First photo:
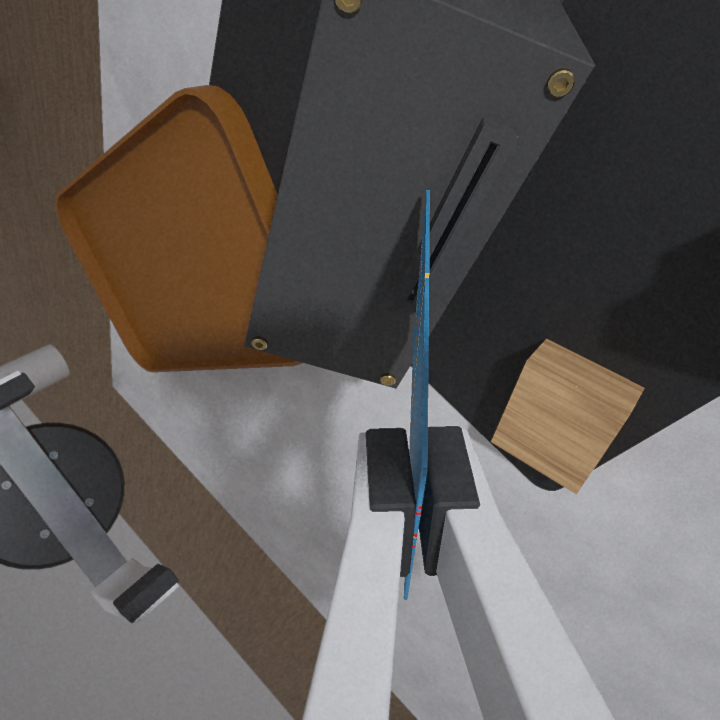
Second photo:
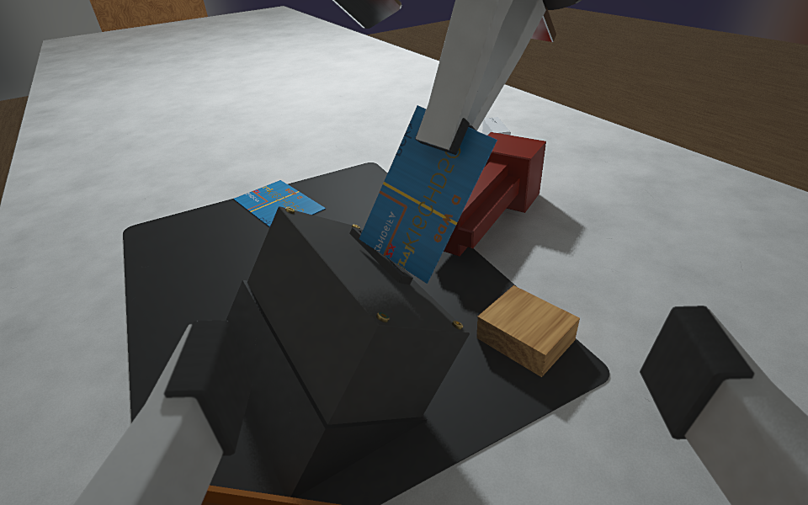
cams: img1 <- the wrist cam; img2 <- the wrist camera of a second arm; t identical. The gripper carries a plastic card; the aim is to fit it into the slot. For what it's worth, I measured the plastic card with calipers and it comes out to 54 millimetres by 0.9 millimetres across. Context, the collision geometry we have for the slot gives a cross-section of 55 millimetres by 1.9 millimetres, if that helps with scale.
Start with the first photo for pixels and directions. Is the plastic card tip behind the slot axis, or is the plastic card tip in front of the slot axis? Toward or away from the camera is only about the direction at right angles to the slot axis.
Behind
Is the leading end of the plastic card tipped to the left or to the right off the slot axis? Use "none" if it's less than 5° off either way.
none
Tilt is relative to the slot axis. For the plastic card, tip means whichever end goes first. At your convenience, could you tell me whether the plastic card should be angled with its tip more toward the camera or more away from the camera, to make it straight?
Toward
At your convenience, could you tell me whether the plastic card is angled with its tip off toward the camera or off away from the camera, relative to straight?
Away
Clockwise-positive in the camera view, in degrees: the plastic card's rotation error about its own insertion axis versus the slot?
-19°
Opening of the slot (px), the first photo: [446, 234]
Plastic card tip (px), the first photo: [420, 272]
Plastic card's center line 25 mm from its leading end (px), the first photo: [419, 328]
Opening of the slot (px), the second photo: [380, 250]
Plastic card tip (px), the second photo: [391, 260]
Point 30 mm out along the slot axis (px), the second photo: [402, 207]
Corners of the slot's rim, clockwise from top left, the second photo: [359, 230], [361, 231], [405, 273], [403, 273]
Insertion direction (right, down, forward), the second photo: [-0.43, 0.86, 0.26]
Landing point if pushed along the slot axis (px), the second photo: [390, 262]
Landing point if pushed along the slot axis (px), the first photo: [420, 270]
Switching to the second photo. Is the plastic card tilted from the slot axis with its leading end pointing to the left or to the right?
Right
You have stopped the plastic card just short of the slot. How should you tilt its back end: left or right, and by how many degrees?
Right, 2°
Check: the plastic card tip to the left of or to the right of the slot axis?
Right
